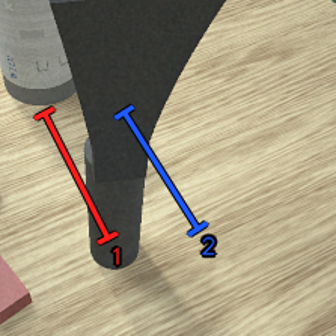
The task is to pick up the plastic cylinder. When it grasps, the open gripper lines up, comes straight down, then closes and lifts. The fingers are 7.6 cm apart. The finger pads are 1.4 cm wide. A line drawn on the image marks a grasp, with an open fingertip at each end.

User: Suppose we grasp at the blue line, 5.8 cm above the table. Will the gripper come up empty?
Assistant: Yes.
